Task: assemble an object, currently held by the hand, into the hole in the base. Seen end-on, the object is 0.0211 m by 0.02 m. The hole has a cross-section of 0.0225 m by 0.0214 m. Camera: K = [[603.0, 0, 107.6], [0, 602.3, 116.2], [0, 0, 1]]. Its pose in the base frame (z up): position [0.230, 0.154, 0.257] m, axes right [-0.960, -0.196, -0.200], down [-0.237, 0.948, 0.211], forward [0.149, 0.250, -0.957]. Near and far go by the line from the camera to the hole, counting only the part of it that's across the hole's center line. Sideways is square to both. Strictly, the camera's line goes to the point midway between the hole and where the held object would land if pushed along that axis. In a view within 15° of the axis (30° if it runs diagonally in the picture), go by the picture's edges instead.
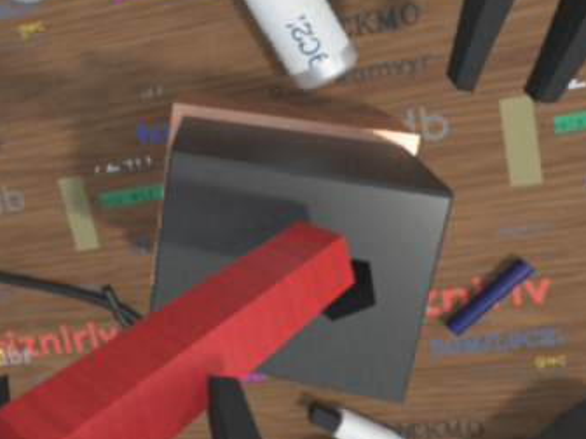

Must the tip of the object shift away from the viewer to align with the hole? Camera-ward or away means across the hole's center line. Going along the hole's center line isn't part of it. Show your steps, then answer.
Tip at [318, 257], hole at [338, 286]
Gap along the axis ≈ 9.9 mm
Pushed straight in, it lands at [314, 242]
Its miss has a component of 48.9 px toward the viewer
Scale that way ≈ 3.19 px/mm
Offset = 48.9 / 3.19 = 15.3 mm
Answer: yes
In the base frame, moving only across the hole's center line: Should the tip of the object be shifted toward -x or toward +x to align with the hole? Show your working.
Move to the right ≈ 2.8 mm, along [-0.85, -0.53, 0.00]
Move away from the viewer ≈ 15.3 mm, along [-0.53, 0.85, 0.00]
x: 2.8 × -0.85 + 15.3 × -0.53 = -10.5 mm
Answer: -x
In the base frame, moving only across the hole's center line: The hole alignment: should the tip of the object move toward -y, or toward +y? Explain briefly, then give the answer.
Move to the right ≈ 2.8 mm, along [-0.85, -0.53, 0.00]
Move away from the viewer ≈ 15.3 mm, along [-0.53, 0.85, 0.00]
y: 2.8 × -0.53 + 15.3 × 0.85 = 11.5 mm
Answer: +y
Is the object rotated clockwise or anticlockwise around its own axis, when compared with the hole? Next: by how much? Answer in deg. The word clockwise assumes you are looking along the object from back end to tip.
anticlockwise, 5 deg
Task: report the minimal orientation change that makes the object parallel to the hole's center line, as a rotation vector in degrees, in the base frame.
[10, -33, 0]
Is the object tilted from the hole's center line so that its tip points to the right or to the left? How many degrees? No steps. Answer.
right, 33 deg
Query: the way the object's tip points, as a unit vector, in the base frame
[-0.54, -0.17, -0.82]
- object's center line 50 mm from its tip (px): [209, 337]
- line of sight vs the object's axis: 37 deg
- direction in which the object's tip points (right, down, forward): [0.72, -0.20, 0.66]
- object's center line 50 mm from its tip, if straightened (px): [352, 365]
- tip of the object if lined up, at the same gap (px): [344, 303]
